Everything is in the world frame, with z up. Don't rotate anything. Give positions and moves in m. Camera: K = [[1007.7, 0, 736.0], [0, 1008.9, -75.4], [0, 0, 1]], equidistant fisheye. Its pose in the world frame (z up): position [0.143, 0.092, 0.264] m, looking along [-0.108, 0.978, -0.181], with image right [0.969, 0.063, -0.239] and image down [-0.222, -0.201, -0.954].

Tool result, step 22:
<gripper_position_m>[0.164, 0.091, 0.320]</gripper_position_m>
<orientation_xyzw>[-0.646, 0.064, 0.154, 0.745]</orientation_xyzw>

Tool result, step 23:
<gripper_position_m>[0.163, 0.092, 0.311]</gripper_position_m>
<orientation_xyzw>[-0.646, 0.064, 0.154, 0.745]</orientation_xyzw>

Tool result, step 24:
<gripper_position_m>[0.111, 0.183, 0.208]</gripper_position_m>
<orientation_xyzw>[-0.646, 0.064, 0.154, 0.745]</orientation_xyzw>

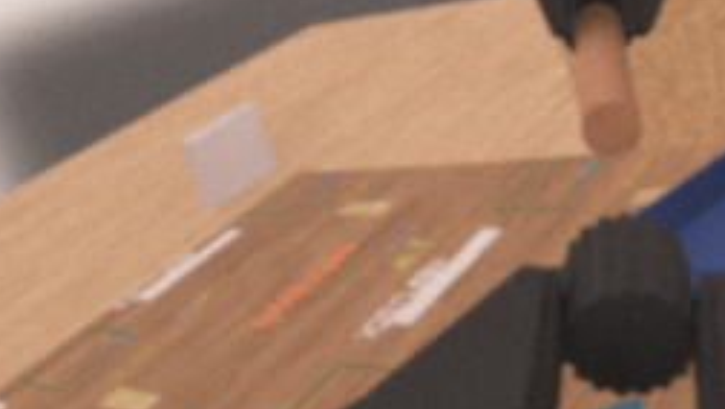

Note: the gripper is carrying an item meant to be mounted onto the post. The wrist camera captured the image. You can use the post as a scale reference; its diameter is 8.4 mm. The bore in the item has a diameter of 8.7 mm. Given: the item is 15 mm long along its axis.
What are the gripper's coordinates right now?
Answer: [0.111, 0.183, 0.208]

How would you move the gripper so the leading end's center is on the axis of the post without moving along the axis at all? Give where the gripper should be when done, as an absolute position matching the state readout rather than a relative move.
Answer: [0.113, 0.183, 0.214]

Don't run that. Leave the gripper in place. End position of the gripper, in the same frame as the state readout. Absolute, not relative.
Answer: [0.111, 0.183, 0.208]

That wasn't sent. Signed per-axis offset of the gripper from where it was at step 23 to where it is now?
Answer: [-0.052, 0.091, -0.103]
